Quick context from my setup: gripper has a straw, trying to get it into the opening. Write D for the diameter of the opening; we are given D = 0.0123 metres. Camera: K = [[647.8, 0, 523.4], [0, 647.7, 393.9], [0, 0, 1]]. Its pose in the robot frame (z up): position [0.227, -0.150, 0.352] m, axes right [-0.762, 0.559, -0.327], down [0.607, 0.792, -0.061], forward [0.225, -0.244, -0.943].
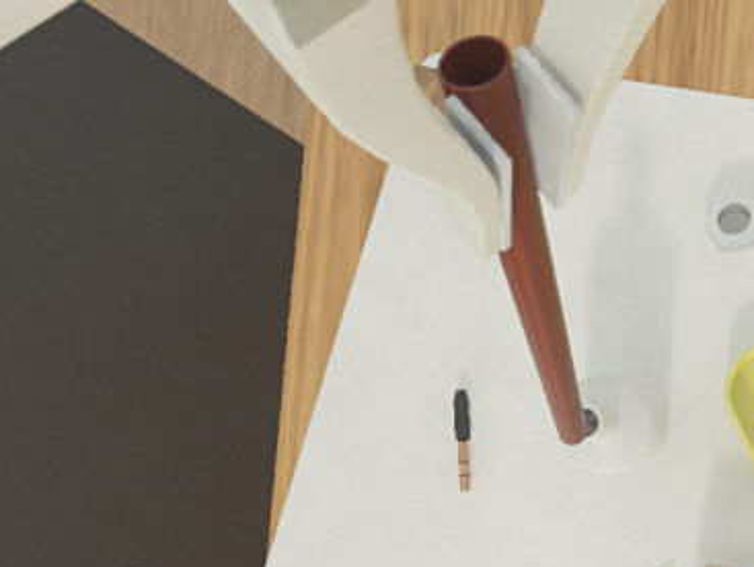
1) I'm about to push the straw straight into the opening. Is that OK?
Not yet. Tilt the straw's back end 9 deg left and 19 deg down in the image, pivoting on its leading end. Move the straw 3.5 mm left and 3.7 mm up in the image. Then push it straight in.
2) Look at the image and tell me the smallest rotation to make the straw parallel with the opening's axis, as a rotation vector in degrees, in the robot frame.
[-10, 19, 0]
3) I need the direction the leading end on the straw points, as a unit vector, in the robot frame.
[0.32, 0.17, -0.93]
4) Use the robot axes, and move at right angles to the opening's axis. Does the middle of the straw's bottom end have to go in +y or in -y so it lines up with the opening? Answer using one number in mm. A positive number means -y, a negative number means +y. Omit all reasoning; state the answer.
+5.1
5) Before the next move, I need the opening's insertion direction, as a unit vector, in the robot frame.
[0.00, 0.00, -1.00]
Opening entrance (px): (583,422)
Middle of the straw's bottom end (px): (572,431)
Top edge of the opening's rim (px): (583,407)
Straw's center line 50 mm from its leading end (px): (557,374)
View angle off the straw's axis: 20 deg
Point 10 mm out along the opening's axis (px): (577,422)
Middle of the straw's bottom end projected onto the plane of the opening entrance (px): (592,431)
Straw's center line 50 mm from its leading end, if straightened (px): (527,430)
